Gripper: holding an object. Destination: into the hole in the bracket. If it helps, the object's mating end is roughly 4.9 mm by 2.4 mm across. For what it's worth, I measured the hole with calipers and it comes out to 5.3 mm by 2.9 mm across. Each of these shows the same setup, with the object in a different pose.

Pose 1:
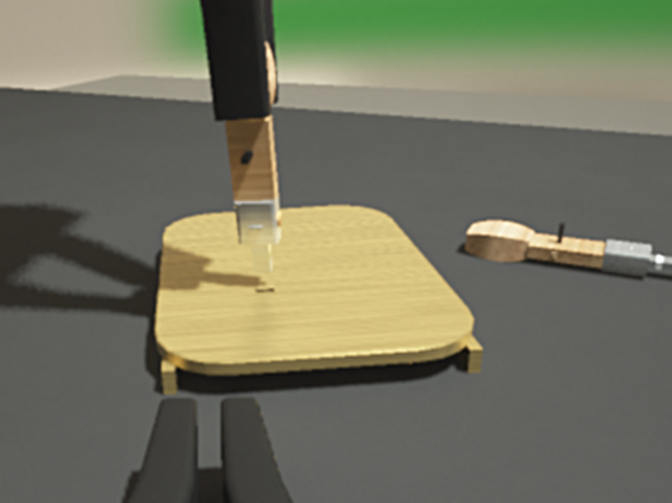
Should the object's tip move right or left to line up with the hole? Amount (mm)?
0 mm
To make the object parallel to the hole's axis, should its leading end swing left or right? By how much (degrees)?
4° left
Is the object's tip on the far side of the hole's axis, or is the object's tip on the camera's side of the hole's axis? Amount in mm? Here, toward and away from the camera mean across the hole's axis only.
3 mm to the far side
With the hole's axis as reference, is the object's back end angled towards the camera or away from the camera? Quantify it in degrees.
3° towards
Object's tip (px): (263, 270)
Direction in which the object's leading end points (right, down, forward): [0.12, 0.88, 0.46]

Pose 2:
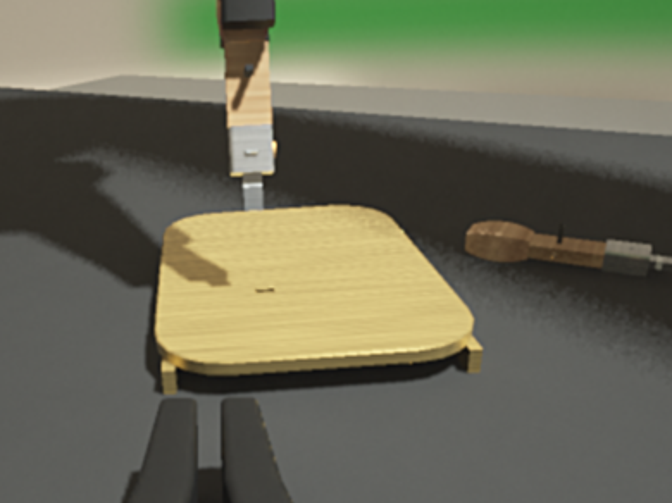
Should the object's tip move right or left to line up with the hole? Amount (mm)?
2 mm right
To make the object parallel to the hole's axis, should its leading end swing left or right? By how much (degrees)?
1° left
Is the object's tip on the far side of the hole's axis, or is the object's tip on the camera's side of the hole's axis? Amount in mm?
2 mm to the camera's side
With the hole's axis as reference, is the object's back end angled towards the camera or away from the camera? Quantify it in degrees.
21° away
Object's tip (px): (253, 211)
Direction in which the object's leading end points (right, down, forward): [0.05, 1.00, 0.05]

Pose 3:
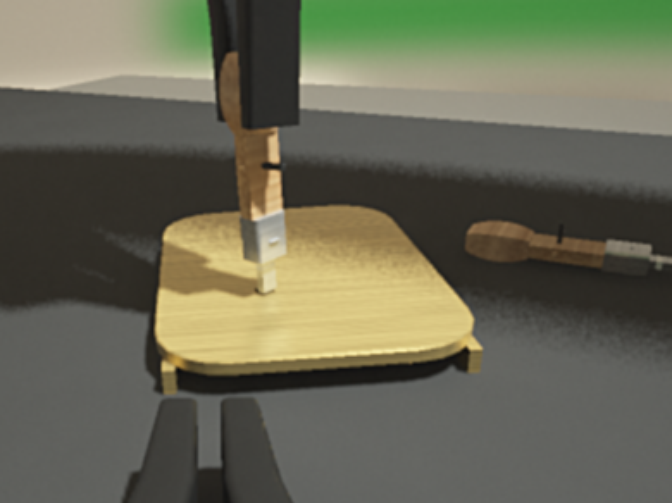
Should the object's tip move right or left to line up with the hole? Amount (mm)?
1 mm left
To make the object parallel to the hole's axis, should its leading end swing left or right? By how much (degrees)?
3° left
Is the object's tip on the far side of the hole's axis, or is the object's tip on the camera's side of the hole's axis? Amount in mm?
2 mm to the camera's side
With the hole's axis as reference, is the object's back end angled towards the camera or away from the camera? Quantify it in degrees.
2° away
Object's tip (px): (267, 289)
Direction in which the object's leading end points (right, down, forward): [0.09, 0.93, 0.37]

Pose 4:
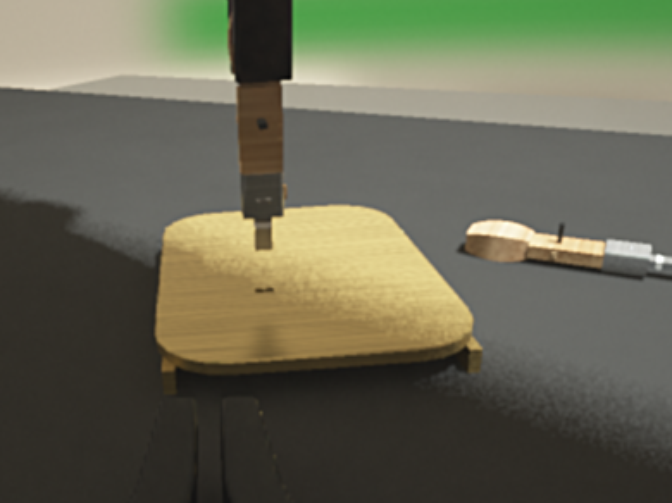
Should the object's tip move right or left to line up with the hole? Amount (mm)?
0 mm
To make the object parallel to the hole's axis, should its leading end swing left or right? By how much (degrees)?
0°
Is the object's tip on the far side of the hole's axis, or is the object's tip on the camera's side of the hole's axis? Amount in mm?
0 mm
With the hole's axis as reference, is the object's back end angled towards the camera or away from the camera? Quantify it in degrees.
0°
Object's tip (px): (263, 249)
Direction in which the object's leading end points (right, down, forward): [0.05, 0.91, 0.41]

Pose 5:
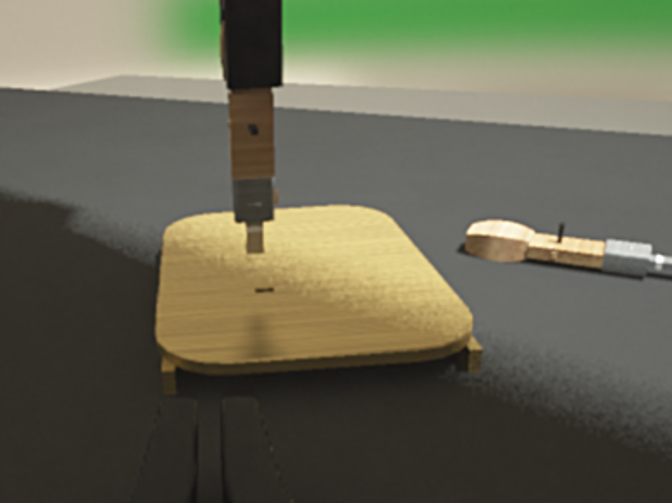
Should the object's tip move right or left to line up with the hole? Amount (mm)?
2 mm right
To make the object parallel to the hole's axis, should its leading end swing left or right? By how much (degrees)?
0°
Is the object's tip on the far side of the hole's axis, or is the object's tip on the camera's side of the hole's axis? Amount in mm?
2 mm to the far side
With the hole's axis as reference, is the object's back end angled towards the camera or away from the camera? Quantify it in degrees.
0°
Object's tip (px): (255, 252)
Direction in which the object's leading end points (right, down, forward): [0.05, 0.91, 0.41]

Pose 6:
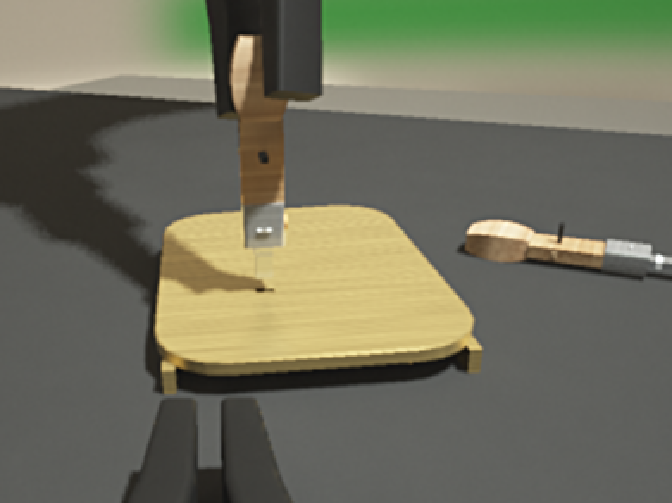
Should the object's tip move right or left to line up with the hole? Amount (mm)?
0 mm
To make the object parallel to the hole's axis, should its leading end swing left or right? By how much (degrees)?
0°
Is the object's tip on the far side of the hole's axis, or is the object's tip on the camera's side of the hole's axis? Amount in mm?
0 mm
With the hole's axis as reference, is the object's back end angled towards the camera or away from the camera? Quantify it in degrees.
0°
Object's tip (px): (264, 276)
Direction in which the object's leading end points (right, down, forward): [0.05, 0.91, 0.41]

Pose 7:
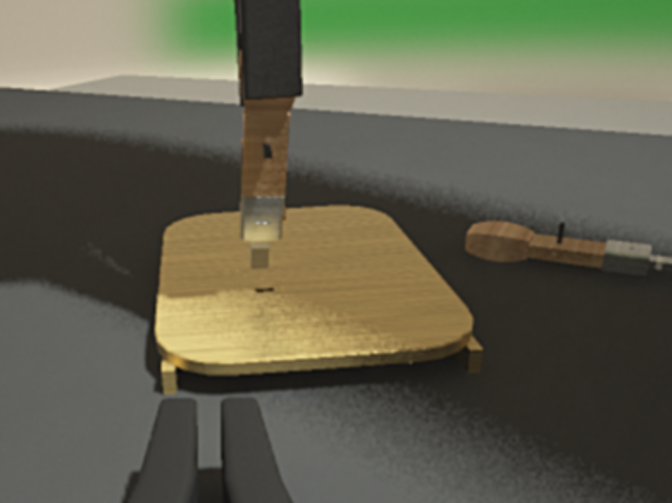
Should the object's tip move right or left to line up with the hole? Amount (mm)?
1 mm right
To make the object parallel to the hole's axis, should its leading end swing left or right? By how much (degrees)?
4° right
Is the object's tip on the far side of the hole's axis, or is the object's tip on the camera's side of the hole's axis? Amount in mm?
1 mm to the far side
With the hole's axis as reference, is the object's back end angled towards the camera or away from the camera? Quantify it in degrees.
5° towards
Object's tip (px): (259, 266)
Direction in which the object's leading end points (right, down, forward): [-0.01, 0.87, 0.49]

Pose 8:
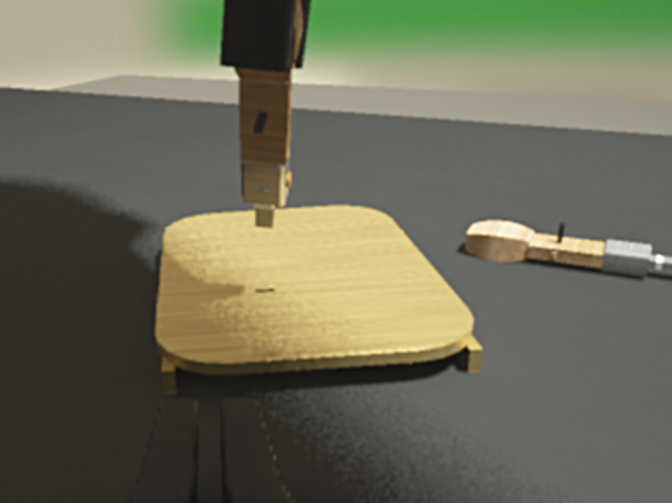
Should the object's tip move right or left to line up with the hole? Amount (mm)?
0 mm
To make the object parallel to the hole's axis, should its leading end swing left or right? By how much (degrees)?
1° right
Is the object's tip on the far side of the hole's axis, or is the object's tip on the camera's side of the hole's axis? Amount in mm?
2 mm to the camera's side
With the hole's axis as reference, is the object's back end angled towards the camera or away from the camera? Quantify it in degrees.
22° towards
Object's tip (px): (264, 225)
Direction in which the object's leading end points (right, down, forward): [0.04, 0.69, 0.72]
